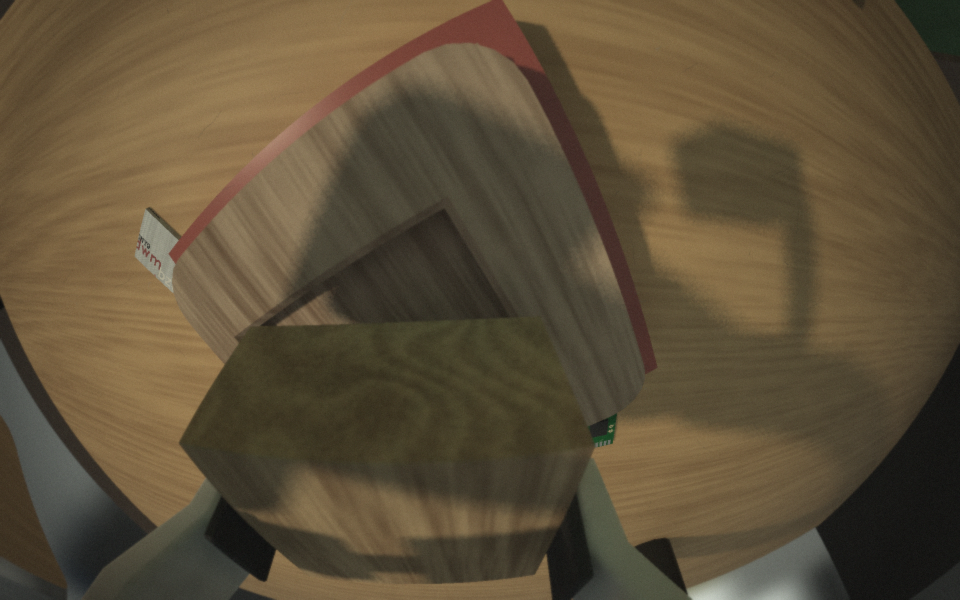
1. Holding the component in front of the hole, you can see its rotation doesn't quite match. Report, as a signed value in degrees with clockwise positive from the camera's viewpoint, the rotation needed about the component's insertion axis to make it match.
-29.3 degrees

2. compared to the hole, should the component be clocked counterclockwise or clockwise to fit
counterclockwise

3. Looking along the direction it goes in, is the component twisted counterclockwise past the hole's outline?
No.

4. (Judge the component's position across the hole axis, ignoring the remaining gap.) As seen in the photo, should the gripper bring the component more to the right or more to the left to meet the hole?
It should bring it more to the left.

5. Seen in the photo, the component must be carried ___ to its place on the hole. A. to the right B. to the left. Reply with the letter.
B

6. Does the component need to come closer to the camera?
Yes.

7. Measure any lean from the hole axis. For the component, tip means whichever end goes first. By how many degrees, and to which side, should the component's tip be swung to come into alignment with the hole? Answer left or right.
3.7 degrees, right

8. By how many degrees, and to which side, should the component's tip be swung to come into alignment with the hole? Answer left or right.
3.7 degrees, right
